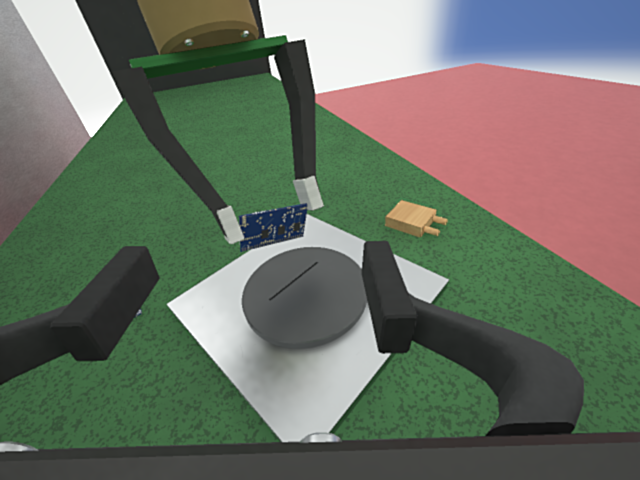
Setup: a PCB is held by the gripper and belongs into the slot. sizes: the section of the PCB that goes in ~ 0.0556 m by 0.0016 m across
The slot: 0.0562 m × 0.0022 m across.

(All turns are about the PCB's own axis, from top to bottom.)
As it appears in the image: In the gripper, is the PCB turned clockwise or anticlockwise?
Clockwise

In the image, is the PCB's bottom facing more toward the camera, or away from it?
Away
